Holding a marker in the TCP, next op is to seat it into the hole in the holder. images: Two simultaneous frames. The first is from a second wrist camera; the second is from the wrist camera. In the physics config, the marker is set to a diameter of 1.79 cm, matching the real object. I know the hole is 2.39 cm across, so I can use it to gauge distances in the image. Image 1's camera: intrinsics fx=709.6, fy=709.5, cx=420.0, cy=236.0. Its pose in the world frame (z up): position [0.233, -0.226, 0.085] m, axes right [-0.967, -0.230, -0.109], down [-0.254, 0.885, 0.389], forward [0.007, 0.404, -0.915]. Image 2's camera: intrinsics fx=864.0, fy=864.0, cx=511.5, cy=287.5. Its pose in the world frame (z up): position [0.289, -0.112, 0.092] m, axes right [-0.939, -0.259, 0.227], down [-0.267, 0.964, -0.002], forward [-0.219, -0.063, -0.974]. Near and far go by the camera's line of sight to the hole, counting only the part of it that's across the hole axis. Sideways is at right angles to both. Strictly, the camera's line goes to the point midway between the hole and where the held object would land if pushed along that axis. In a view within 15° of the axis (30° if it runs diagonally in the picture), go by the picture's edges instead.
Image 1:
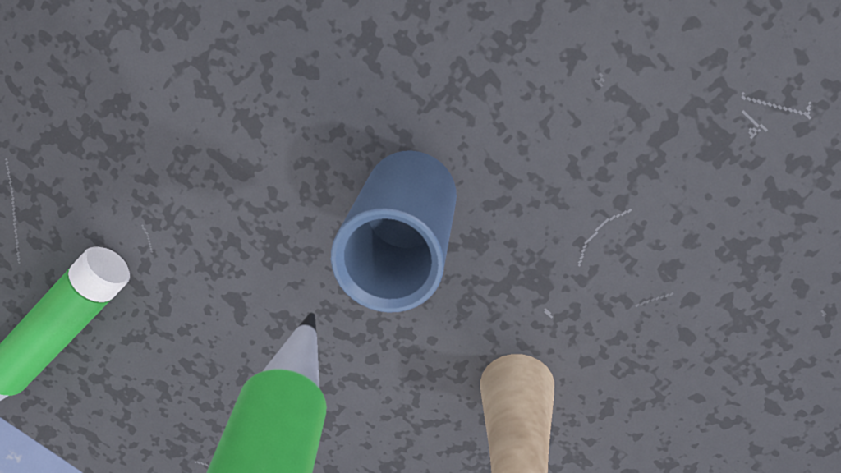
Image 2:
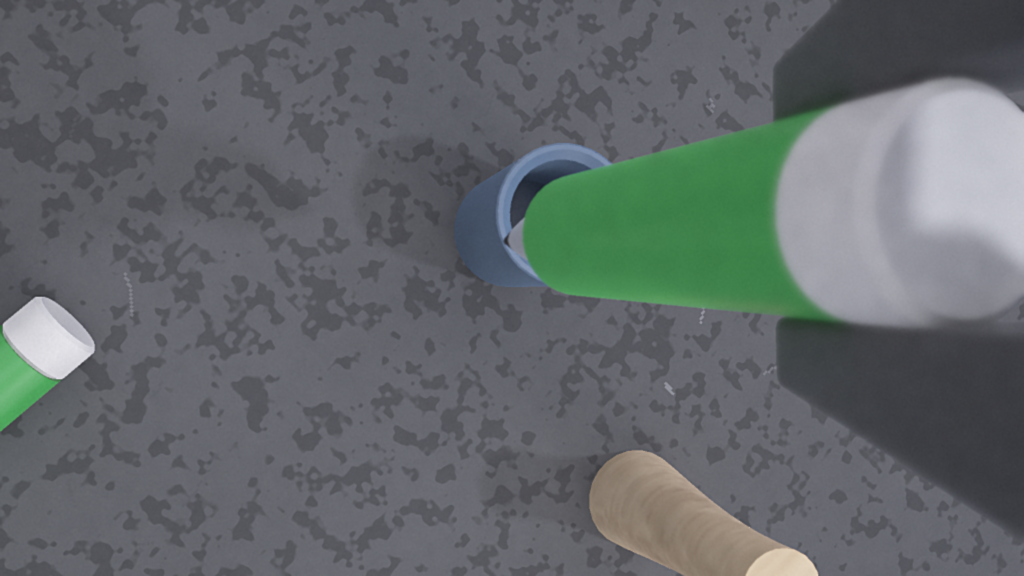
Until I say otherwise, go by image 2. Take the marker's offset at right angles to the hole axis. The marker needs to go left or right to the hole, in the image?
Right
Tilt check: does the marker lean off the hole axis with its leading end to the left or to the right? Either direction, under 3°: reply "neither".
left
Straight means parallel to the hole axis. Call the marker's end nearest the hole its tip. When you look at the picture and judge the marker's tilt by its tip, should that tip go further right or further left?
The tip should go further right.
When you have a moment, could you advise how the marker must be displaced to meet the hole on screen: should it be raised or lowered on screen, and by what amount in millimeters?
Raised, 6.8 mm
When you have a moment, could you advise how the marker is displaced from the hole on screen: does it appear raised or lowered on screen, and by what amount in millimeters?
Lowered, 6.8 mm
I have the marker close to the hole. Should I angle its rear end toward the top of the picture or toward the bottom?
Top
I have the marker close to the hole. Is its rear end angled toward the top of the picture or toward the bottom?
Bottom
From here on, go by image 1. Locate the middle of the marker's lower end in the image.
x=311, y=315
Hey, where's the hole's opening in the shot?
x=386, y=262
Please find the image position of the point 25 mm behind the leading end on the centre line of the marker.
x=292, y=375
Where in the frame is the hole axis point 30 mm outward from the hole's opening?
x=366, y=318
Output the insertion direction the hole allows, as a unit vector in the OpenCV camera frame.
[0.11, -0.39, 0.91]
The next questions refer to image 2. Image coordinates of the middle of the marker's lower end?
x=508, y=240
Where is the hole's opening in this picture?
x=566, y=214
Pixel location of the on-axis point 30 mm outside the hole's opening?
x=614, y=200
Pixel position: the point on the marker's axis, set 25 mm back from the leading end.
x=554, y=237
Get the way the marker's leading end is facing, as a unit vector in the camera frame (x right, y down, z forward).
[-0.30, -0.03, 0.95]
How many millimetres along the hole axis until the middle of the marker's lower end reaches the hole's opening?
17.3 mm
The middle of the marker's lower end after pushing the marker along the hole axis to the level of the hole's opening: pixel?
x=489, y=245
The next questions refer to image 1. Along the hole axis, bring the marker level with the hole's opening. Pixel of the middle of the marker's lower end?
x=327, y=284
